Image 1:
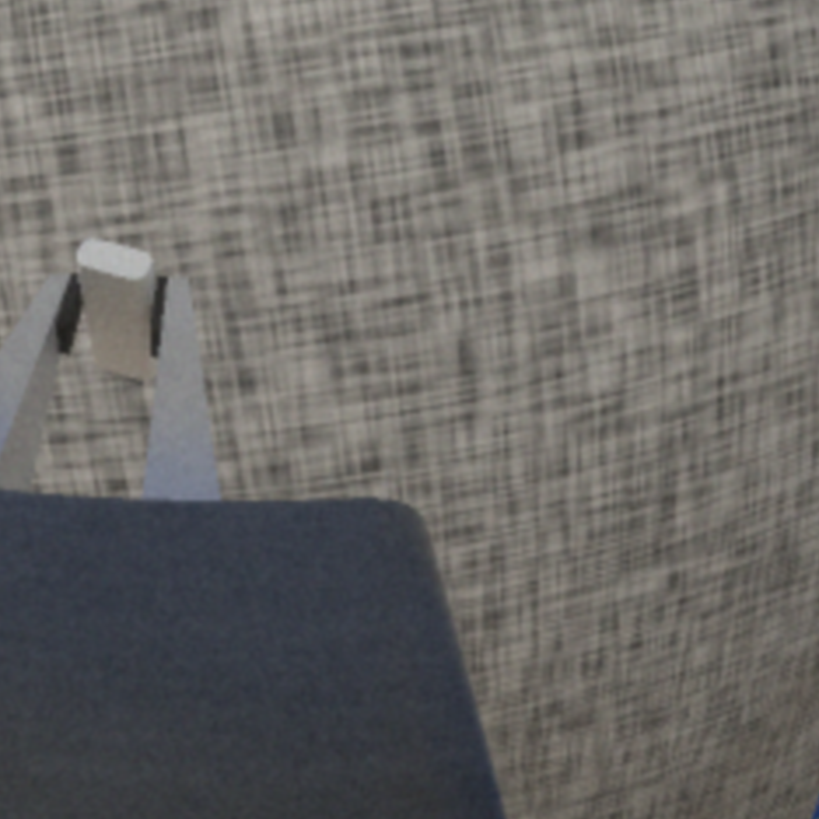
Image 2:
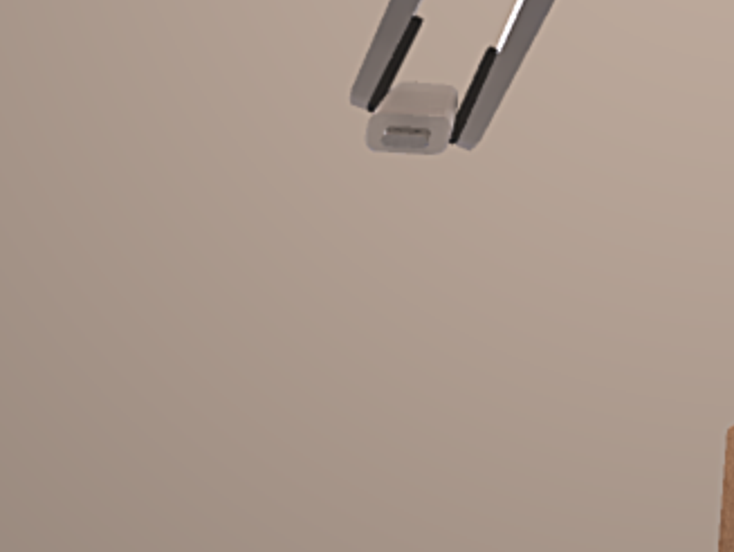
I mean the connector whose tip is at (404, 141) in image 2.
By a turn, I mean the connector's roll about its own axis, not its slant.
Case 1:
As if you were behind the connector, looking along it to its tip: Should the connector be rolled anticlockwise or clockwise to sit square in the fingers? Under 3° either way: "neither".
anticlockwise
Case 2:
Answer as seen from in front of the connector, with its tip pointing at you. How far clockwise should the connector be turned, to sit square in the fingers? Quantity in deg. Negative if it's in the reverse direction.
16.8
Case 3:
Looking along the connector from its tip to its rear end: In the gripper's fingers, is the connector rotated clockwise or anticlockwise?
anticlockwise
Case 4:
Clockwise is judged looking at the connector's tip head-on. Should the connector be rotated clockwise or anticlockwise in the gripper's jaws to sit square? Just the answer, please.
clockwise
